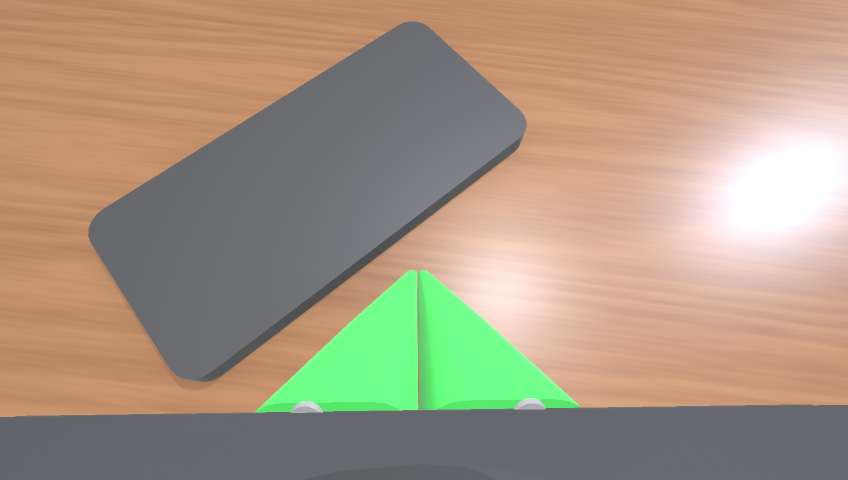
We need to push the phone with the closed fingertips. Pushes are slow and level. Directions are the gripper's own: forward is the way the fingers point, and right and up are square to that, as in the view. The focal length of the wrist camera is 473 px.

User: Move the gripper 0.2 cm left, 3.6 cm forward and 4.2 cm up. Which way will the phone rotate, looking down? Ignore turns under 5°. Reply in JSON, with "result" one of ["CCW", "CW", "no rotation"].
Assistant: {"result": "CCW"}

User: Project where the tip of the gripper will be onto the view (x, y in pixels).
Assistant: (411, 137)

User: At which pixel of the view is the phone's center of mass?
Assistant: (321, 178)

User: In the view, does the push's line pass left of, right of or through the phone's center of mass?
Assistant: Right of it
